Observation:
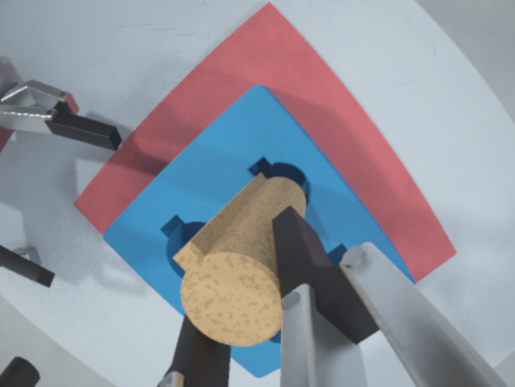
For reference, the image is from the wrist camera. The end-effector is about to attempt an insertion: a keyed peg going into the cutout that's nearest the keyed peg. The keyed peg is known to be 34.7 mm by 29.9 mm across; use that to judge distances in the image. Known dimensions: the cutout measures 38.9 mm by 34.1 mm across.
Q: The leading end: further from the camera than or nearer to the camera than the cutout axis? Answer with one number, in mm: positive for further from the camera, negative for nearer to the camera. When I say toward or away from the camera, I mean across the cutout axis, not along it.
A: 3.7
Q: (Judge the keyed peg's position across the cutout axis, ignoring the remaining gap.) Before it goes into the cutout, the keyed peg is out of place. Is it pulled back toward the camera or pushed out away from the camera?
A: Pushed out
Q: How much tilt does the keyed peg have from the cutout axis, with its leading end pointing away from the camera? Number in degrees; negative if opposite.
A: 4
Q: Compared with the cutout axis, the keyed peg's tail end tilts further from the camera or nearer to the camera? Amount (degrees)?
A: 4° nearer
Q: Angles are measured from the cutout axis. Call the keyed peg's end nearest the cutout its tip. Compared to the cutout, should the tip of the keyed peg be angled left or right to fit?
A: Left.
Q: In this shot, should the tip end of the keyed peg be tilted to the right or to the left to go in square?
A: It should be tilted to the left.
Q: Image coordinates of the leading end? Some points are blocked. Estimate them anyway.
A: [279, 202]
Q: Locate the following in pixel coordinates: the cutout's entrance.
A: [280, 191]
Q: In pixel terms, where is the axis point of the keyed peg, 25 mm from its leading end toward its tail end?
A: [273, 215]
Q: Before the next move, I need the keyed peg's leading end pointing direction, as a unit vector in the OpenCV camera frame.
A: [0.19, -0.31, 0.93]
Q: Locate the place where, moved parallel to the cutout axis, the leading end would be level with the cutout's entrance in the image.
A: [279, 197]
